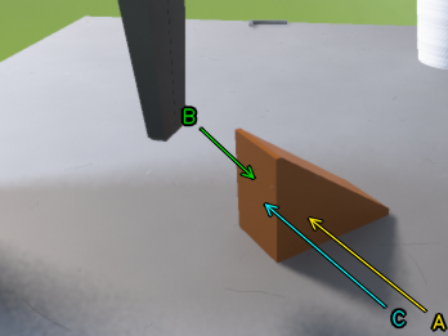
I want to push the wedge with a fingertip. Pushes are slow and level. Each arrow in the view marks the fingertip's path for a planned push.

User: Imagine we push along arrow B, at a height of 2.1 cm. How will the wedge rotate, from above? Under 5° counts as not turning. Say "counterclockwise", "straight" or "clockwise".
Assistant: counterclockwise
